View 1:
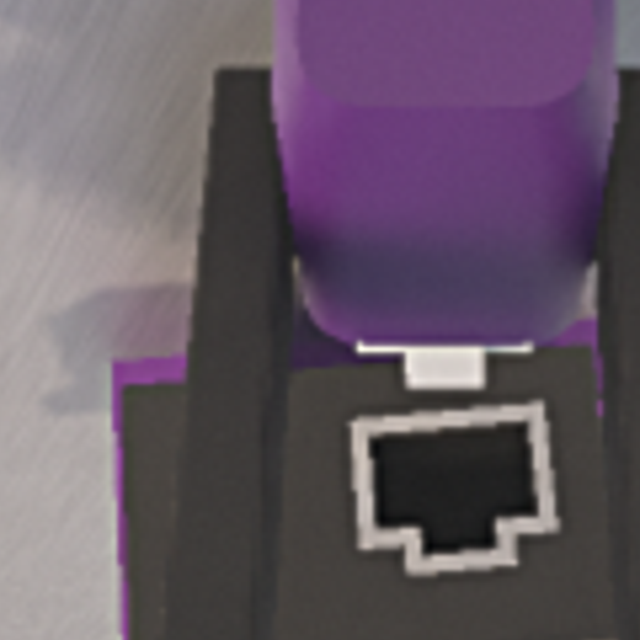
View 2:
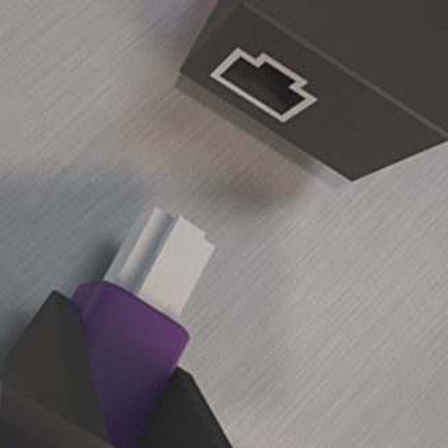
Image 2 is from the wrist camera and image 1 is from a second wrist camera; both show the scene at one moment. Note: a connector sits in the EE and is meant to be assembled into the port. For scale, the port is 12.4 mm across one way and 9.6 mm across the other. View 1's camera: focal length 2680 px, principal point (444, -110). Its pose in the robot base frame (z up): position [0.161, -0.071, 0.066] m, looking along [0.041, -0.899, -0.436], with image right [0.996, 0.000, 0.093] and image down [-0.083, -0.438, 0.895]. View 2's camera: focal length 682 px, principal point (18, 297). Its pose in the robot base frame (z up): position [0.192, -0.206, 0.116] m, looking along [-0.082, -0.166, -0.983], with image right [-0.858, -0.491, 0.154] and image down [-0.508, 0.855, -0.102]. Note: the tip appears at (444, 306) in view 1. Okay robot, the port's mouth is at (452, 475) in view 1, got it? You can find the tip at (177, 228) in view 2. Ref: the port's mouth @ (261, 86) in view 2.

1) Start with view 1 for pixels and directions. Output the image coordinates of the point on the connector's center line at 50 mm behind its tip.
(445, 16)
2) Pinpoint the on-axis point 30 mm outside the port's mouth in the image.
(454, 364)
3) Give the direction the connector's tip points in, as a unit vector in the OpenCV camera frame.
[0.00, 0.44, 0.90]
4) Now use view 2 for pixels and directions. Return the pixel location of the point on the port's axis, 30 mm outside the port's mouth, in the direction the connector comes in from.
(177, 244)
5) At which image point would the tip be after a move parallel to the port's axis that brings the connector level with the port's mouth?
(246, 100)
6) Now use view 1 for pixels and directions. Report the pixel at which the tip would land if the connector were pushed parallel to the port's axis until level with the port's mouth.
(444, 407)
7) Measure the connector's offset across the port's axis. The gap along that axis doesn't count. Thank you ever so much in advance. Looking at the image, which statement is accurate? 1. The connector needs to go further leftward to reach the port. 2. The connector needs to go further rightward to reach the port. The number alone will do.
2
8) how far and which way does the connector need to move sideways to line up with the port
0.6 mm right
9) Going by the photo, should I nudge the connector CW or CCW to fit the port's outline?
Nudge it 5° CCW.
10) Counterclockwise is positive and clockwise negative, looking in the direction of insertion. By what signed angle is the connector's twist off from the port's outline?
-5°
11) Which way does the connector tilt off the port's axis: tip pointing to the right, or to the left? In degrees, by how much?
0°
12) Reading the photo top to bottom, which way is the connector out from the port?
Toward the top
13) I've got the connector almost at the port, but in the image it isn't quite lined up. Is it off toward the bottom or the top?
top
